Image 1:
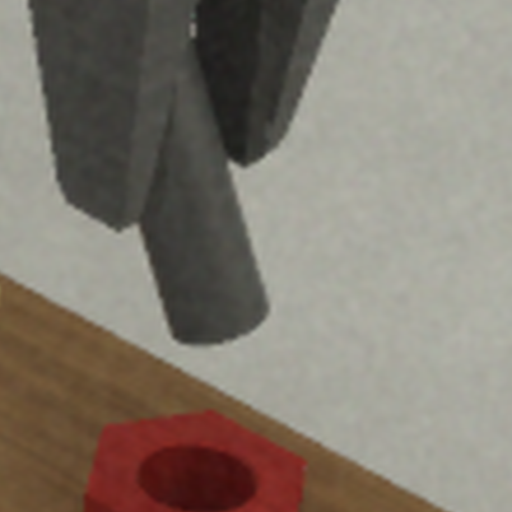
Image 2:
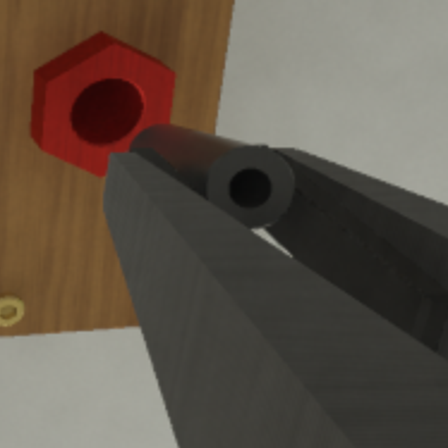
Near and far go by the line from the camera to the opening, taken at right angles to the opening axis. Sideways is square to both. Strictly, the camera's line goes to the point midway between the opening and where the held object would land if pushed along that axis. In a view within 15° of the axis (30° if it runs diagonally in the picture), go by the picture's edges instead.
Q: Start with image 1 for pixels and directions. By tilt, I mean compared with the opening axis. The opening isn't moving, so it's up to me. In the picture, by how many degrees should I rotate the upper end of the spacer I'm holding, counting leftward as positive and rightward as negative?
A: -21°
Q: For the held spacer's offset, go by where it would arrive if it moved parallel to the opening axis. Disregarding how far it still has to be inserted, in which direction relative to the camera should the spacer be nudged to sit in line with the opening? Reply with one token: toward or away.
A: toward
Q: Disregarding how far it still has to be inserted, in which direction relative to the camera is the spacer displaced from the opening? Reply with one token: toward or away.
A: away
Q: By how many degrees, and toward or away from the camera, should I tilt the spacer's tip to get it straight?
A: 4 degrees, away from the camera.
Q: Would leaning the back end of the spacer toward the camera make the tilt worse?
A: No
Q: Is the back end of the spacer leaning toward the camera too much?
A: No
